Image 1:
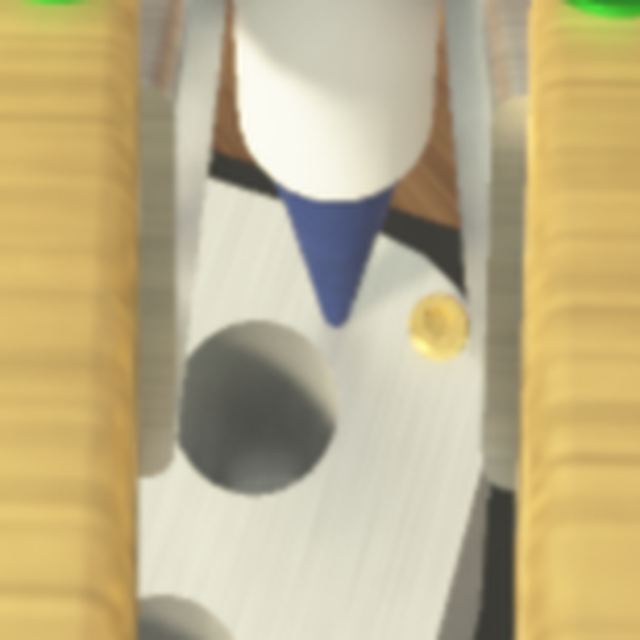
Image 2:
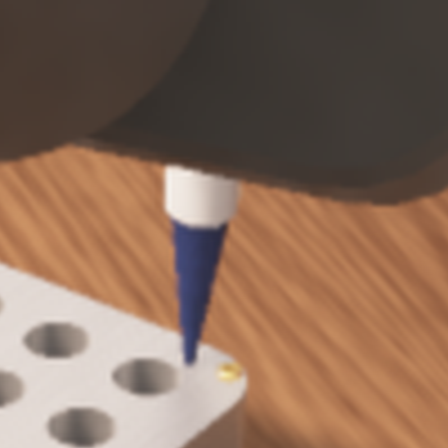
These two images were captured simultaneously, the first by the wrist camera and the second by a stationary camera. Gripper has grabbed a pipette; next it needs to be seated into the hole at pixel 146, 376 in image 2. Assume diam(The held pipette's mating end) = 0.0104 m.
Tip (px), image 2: (189, 362)
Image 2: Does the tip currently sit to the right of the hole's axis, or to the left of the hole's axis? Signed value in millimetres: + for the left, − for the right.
-7
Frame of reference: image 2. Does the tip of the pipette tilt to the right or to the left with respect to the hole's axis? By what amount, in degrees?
Left, 1°
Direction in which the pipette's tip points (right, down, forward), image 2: [-0.05, 0.88, 0.47]
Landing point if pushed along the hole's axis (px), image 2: (189, 363)
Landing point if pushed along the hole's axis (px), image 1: (336, 314)
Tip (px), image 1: (336, 313)
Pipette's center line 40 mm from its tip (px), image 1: (336, 44)
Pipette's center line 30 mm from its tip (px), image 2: (200, 217)
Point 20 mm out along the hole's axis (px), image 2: (150, 279)
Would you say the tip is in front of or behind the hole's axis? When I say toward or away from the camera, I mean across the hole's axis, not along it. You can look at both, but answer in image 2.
Behind
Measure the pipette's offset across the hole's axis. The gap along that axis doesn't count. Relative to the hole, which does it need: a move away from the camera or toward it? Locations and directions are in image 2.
toward
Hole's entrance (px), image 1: (255, 405)
